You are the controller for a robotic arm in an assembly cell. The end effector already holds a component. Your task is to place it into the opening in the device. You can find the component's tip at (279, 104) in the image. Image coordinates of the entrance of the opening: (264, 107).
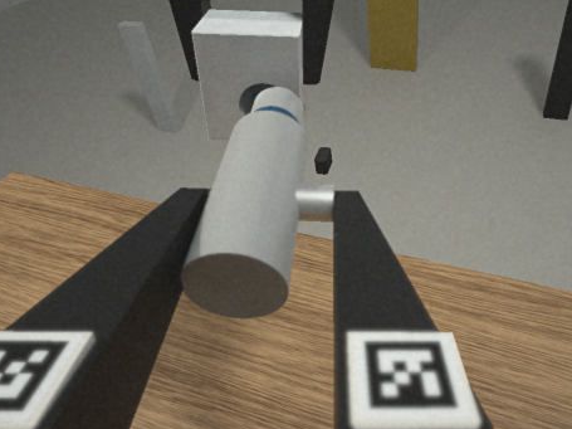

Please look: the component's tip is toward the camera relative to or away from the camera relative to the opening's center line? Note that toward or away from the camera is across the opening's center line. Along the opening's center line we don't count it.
Toward
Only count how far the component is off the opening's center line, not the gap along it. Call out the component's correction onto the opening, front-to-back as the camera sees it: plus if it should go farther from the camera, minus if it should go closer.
+5.9 mm
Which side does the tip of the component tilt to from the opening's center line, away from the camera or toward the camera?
Toward
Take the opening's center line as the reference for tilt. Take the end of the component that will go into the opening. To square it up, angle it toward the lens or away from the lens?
Away from the lens
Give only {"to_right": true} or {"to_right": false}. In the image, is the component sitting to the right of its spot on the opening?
{"to_right": true}
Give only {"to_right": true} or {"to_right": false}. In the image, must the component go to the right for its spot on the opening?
{"to_right": false}
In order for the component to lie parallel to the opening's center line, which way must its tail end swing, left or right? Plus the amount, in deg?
1° right
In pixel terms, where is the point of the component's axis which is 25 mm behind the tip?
(270, 142)
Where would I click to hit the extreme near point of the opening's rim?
(270, 84)
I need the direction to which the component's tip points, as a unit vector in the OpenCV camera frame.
[0.01, -0.66, 0.75]
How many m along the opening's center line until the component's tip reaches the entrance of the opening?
0.0062 m
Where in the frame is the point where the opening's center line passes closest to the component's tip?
(262, 114)
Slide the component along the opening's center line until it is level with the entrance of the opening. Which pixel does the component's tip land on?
(281, 97)
